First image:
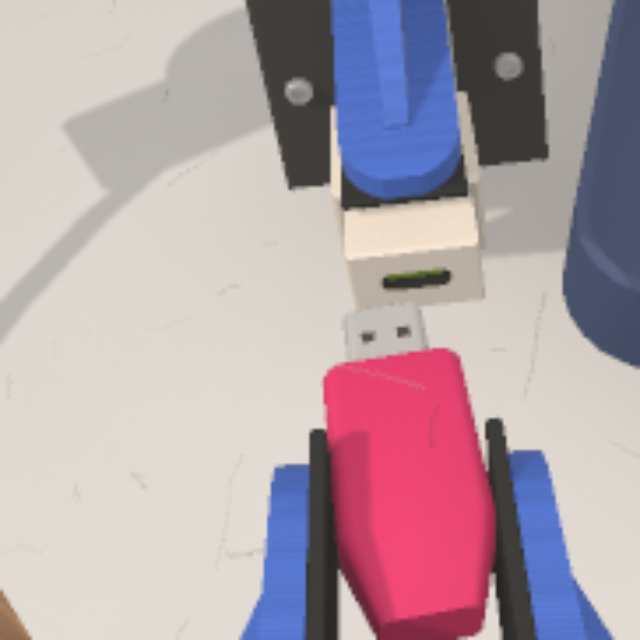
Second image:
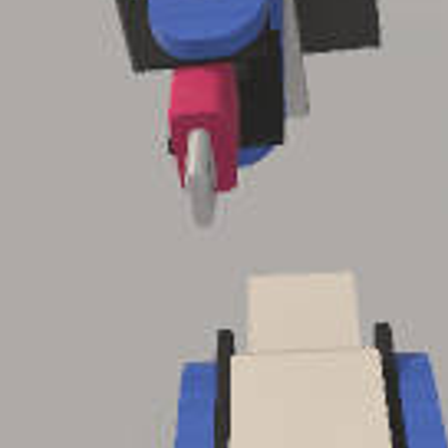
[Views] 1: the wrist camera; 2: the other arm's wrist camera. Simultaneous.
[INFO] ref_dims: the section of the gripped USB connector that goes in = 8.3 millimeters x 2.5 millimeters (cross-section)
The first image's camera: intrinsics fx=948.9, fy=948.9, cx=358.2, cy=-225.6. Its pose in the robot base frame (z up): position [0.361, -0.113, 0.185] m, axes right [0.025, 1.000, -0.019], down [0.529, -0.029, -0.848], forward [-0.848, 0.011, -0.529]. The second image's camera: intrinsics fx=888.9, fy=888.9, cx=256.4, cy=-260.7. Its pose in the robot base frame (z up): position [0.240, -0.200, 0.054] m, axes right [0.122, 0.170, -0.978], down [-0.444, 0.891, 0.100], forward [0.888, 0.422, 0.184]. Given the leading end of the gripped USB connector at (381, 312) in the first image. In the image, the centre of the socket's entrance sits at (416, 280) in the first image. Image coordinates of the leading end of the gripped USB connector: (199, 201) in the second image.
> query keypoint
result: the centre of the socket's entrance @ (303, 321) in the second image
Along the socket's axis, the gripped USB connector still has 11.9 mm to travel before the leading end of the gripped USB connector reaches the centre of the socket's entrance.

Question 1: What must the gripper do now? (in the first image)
Tilt the gripped USB connector's back end 6° left, pivoting on its leading end. Twist it 4° counterclockwise, as seen from its back end. Shift the gripped USB connector 0.0041 m right and 0.0108 m away from the camera. Then guide it straight in.
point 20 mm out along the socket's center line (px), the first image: (431, 456)
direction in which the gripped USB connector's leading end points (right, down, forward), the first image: [-0.12, -0.39, 0.91]
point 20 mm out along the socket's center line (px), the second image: (294, 157)
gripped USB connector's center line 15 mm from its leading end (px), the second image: (206, 106)
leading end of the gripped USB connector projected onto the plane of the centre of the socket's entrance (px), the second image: (194, 305)
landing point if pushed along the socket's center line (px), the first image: (377, 218)
